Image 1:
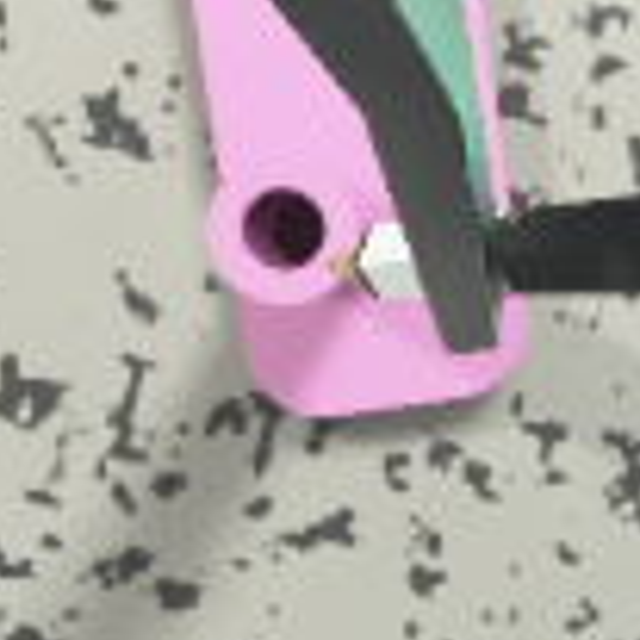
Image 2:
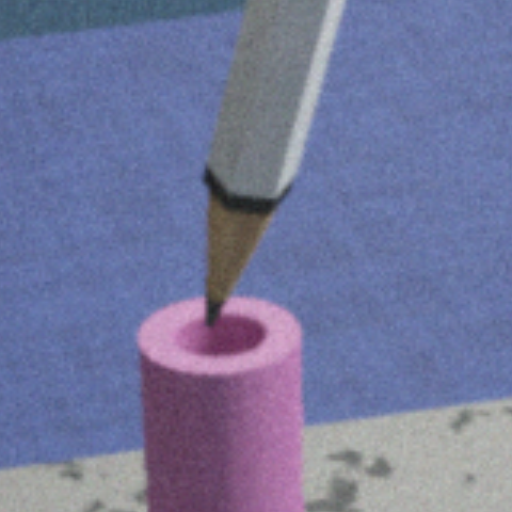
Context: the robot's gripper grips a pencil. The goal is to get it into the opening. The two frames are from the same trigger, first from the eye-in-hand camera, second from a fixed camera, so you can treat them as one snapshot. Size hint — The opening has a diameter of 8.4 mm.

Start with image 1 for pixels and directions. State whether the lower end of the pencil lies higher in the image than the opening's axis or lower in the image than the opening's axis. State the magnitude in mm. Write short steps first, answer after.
Leading end at [329, 265], opening at [283, 230]
Gap along the axis ≈ 4.1 mm
Pushed straight in, it lands at [332, 264]
Its miss has a component of 34.2 px toward the bottom of the picture
Scale that way ≈ 9.99 px/mm
Offset = 34.2 / 9.99 = 3.4 mm
=> 3.4 mm lower
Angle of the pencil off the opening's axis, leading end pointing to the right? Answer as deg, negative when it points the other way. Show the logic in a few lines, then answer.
Leading end at [329, 265]
50 mm back along its center line: [536, 250]
If it were straight, that would be at [279, 275]
The difference has a component of 256.0 px to the right
At about 13.58 px/mm, that's 256.0 / 13.58 = 18.9 mm
Its back end leans asin(18.9 / 50) = 22° that way, so its leading end points to the left
=> -22
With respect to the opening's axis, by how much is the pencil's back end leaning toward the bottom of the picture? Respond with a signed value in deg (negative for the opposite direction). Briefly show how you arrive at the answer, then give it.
Leading end at [329, 265]
50 mm back along its center line: [536, 250]
If it were straight, that would be at [279, 275]
The difference has a component of 23.5 px toward the top of the picture
At about 13.42 px/mm, that's 23.5 / 13.42 = 1.8 mm
Its back end leans asin(1.8 / 50) = 2° that way, so its leading end points toward the bottom of the picture
=> -2
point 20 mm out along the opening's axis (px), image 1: [261, 229]
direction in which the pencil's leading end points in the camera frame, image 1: [-0.50, -0.02, 0.87]
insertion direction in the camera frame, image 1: [-0.14, -0.07, 0.99]
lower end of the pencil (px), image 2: [209, 325]
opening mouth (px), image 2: [219, 334]
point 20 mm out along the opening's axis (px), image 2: [213, 135]
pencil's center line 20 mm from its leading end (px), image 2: [251, 165]
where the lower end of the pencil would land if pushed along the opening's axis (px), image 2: [210, 365]
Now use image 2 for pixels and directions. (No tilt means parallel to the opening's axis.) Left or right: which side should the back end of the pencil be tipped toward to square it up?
Left
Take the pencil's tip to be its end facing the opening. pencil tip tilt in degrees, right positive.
-12
